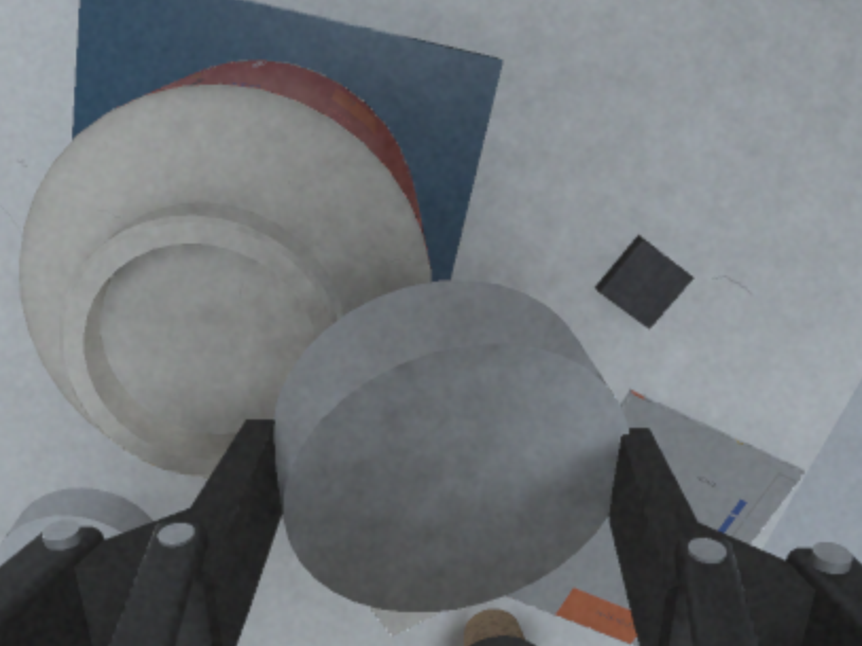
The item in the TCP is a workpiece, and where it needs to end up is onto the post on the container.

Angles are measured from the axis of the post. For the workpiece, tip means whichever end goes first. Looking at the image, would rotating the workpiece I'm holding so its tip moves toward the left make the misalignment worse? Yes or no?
Yes
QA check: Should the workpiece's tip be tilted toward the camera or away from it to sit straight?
The tip should be tilted 10.6° away from the camera.
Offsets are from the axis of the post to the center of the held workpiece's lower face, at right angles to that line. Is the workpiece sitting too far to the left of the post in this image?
No
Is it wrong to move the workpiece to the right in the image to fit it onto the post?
Yes
